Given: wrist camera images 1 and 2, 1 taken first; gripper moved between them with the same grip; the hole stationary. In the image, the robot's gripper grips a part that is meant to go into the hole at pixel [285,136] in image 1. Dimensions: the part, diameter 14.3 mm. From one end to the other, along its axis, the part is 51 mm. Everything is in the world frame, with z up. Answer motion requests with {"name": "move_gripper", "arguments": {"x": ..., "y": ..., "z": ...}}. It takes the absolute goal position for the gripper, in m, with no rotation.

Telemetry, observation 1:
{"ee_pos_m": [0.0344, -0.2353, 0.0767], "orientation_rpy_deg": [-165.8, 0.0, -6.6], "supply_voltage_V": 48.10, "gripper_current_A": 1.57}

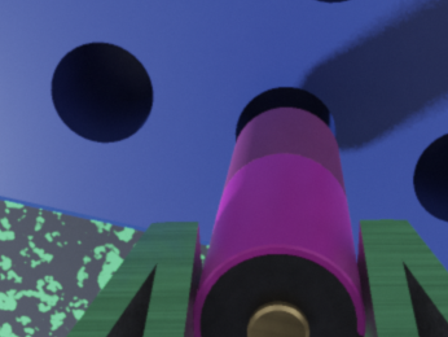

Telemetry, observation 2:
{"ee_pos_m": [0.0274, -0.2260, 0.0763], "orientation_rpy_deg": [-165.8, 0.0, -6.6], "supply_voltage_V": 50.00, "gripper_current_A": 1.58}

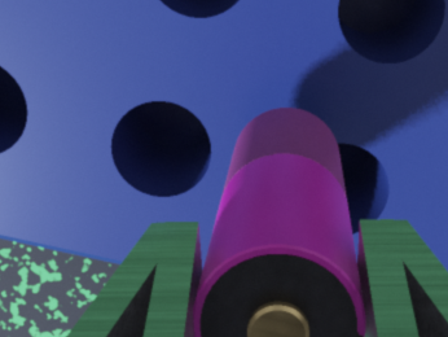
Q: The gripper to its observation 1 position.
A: {"name": "move_gripper", "arguments": {"x": 0.0344, "y": -0.2353, "z": 0.0767}}
